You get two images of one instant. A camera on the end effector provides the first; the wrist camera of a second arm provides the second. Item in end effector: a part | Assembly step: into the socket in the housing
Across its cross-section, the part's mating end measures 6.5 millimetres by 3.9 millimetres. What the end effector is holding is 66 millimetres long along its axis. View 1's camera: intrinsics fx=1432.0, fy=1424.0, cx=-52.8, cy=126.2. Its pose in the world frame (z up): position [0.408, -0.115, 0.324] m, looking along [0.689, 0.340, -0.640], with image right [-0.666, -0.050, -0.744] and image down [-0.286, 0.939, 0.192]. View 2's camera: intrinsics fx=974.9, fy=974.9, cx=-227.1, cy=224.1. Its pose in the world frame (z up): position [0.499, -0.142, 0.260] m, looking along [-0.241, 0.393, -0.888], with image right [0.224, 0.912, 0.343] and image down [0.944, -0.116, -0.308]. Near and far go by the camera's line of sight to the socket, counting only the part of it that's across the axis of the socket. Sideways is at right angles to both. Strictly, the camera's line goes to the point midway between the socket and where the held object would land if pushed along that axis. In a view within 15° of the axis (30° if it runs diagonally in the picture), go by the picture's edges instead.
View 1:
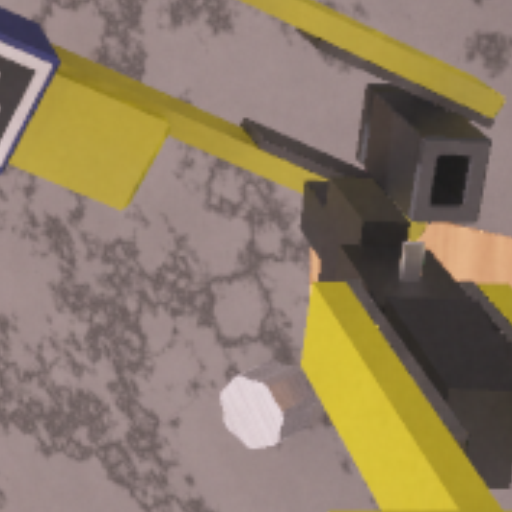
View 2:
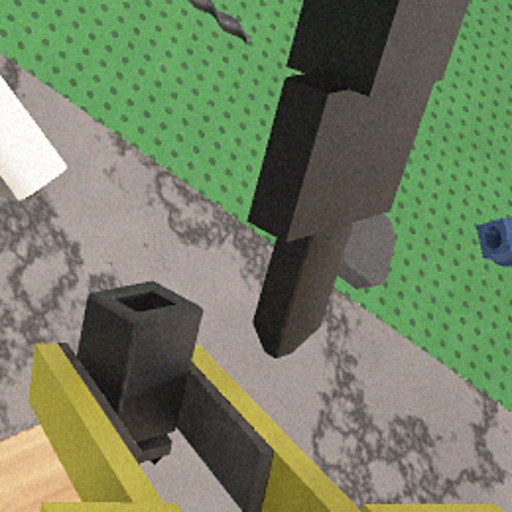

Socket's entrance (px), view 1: (451, 181)
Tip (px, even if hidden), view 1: (311, 196)
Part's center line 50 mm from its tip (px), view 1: (424, 359)
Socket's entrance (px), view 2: (145, 299)
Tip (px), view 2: (278, 352)
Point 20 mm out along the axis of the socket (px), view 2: (176, 151)
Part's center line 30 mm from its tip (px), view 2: (353, 103)
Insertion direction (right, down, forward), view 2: [-0.04, 0.93, 0.38]
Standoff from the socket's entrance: 1.7 mm
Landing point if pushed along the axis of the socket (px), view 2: (274, 365)
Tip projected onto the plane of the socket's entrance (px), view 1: (308, 191)

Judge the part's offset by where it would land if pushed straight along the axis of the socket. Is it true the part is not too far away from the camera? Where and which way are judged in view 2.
Yes

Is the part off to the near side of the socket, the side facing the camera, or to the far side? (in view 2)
near

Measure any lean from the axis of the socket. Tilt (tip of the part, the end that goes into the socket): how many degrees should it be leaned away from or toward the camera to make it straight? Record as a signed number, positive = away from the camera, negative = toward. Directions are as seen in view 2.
-7°

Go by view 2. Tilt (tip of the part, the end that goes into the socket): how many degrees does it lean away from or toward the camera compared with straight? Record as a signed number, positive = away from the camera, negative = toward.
7°

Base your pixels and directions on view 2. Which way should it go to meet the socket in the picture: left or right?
Left

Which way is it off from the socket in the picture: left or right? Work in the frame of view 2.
Right

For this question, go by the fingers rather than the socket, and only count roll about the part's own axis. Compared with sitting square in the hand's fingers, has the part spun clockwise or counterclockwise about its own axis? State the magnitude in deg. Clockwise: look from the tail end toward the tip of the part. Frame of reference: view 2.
0 degrees

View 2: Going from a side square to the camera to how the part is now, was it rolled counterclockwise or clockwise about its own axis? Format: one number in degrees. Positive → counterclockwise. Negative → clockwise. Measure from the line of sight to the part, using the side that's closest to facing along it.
-33

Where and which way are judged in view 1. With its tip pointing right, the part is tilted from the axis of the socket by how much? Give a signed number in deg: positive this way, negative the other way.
+5
